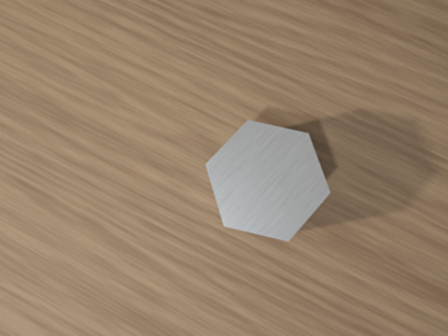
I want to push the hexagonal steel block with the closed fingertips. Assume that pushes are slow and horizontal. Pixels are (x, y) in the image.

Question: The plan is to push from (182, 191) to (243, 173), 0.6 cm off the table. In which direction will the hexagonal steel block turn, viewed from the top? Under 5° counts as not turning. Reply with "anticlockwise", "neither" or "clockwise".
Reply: clockwise
